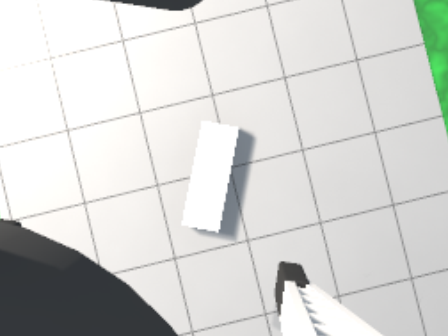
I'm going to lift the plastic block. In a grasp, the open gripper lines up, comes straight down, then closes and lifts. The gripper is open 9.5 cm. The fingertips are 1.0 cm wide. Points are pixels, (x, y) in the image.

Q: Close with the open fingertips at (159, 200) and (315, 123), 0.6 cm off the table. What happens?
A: It's held firmly, and lifts cleanly.
